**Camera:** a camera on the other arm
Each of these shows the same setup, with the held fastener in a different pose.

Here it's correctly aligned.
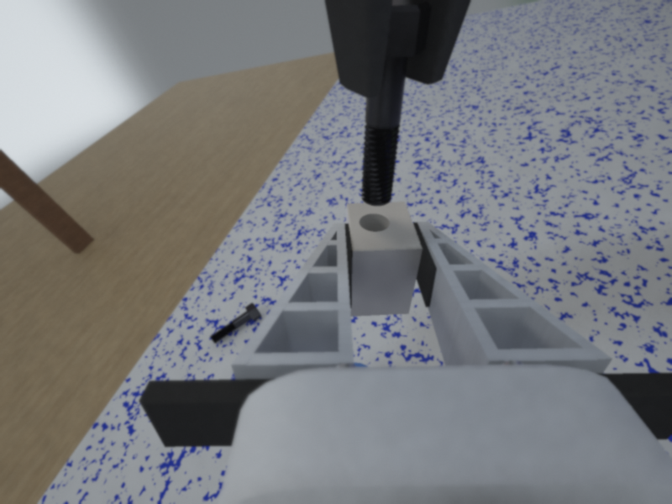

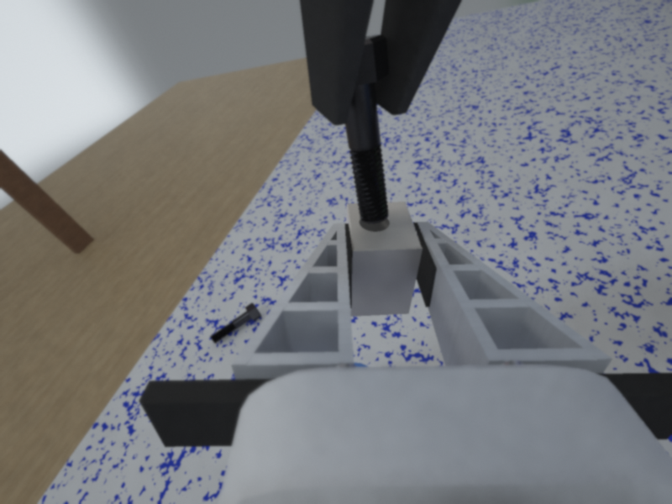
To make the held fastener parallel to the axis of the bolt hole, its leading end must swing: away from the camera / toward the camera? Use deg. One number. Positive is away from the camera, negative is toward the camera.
6
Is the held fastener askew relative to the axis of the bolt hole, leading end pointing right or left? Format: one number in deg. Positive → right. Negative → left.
11
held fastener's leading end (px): (374, 216)
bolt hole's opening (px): (374, 222)

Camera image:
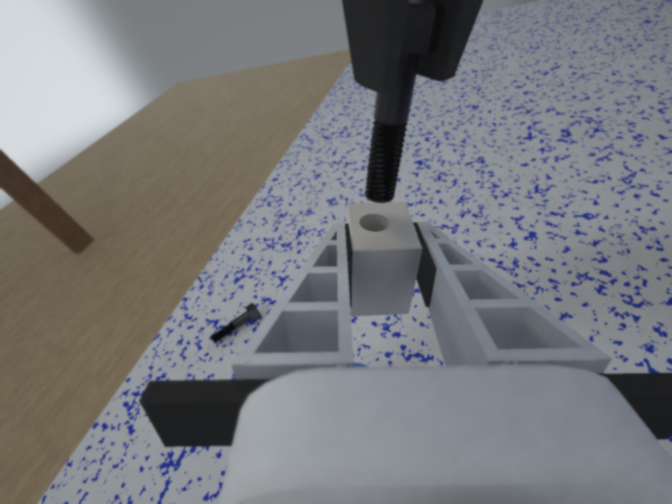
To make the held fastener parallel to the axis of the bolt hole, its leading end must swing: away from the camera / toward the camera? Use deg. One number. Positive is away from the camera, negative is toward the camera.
2
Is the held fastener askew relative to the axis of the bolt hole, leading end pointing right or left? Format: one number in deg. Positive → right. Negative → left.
-3
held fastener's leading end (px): (379, 195)
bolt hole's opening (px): (374, 222)

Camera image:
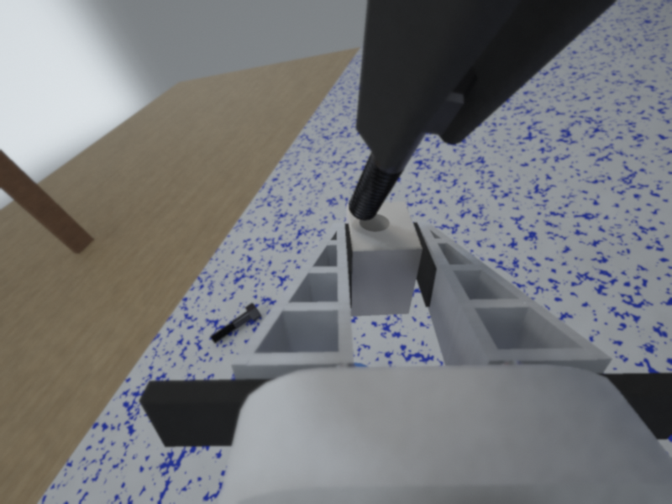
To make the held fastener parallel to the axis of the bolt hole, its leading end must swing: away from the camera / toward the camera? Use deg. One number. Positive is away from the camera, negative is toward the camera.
-22
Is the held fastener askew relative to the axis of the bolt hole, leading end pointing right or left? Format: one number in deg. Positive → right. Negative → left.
-15
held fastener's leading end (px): (362, 208)
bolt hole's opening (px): (374, 222)

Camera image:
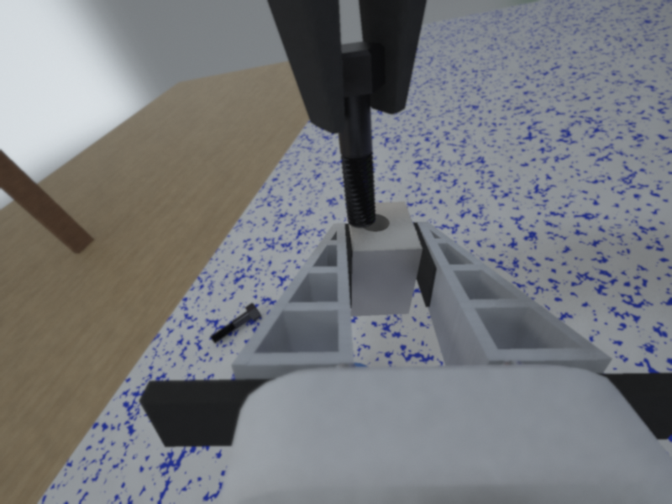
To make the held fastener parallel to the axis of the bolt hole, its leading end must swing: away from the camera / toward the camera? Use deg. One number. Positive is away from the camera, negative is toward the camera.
2
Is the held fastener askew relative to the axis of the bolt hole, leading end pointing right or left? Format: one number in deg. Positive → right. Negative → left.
6
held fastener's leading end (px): (361, 220)
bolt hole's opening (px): (374, 222)

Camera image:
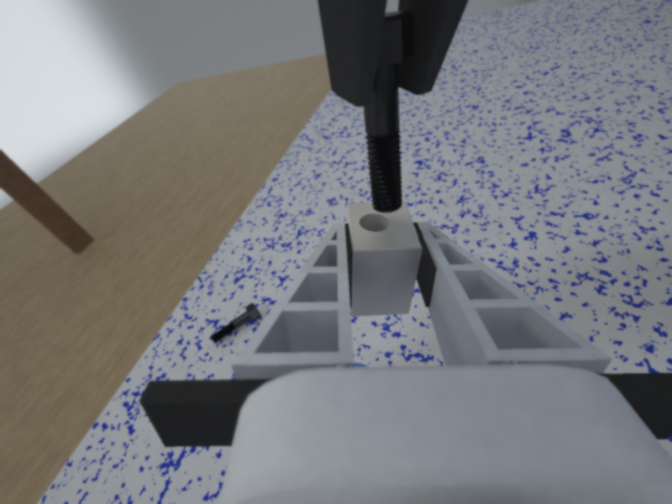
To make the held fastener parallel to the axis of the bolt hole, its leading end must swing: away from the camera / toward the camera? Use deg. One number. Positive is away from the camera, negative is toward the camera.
3
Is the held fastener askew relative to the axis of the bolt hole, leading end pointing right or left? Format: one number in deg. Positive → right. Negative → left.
8
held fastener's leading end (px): (387, 205)
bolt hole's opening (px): (374, 222)

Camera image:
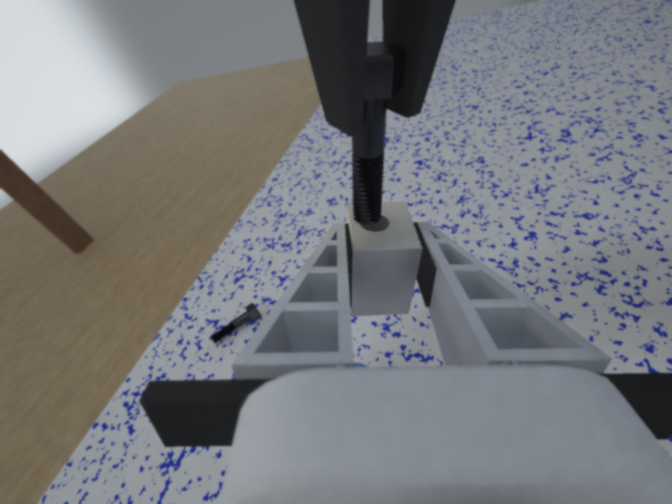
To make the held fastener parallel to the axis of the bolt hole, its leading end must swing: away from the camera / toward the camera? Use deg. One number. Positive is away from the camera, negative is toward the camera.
-2
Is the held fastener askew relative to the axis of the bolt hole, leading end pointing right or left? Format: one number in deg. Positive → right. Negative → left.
2
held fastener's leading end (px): (367, 217)
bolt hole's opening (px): (374, 222)

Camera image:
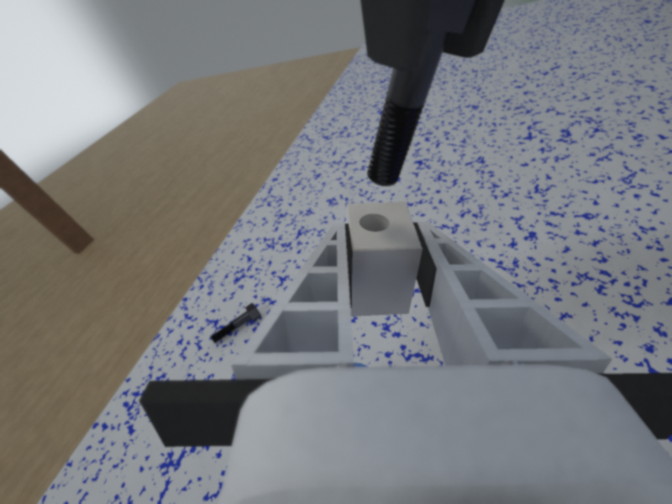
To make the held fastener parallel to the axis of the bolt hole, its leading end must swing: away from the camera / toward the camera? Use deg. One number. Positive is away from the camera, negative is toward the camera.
-9
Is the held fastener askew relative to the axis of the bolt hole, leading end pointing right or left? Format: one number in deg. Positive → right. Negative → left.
-9
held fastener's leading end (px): (382, 176)
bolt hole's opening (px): (374, 222)
